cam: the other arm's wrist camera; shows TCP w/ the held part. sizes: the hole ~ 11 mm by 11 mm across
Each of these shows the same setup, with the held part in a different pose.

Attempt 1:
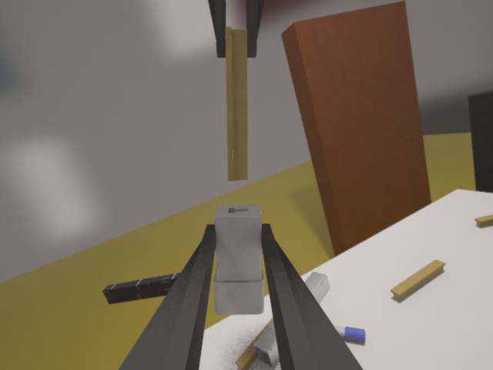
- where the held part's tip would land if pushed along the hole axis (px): (238,209)

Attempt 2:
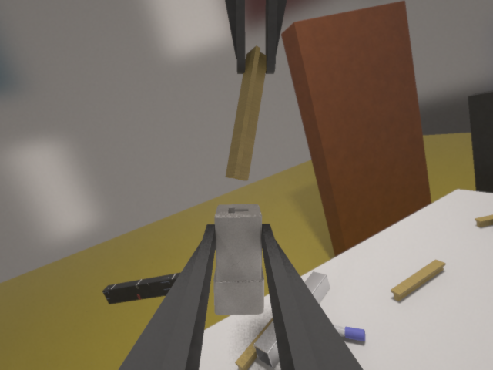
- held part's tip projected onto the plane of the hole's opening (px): (238,209)

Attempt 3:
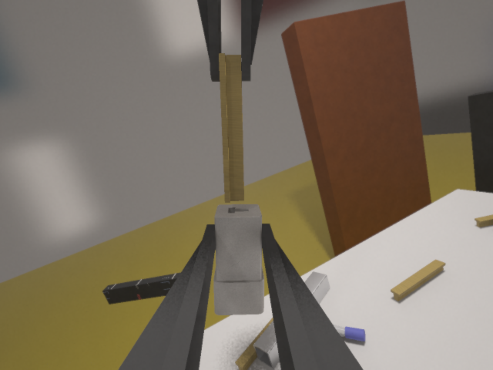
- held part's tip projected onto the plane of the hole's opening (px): (235,209)

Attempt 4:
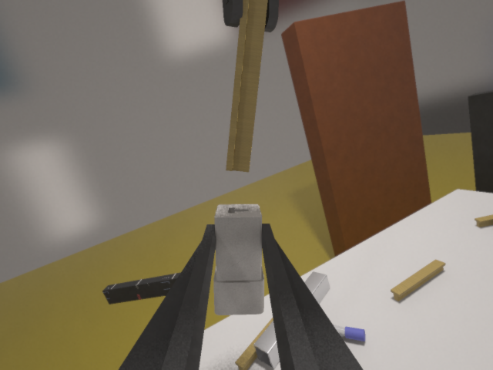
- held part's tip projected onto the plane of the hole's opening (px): (238,220)

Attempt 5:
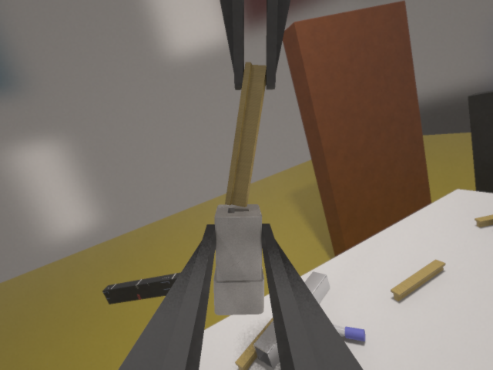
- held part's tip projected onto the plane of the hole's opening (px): (237,211)

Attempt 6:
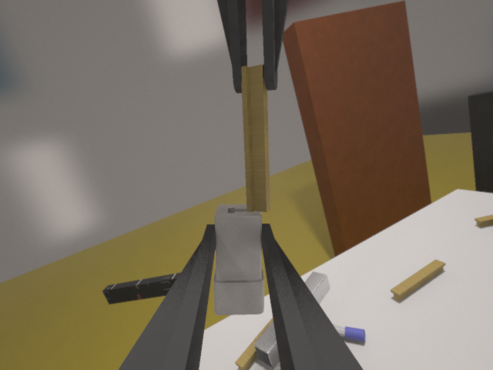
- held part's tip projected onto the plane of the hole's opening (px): (259,210)

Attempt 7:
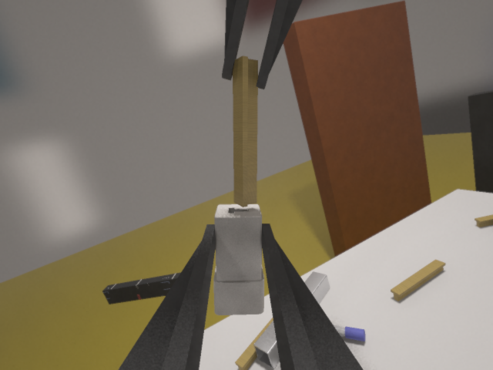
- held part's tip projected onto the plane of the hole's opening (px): (246,209)

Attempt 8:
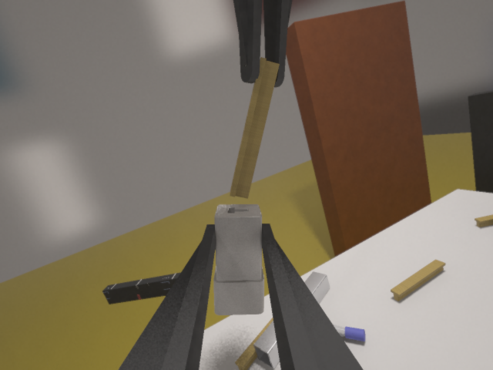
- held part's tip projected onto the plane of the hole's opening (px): (238,207)
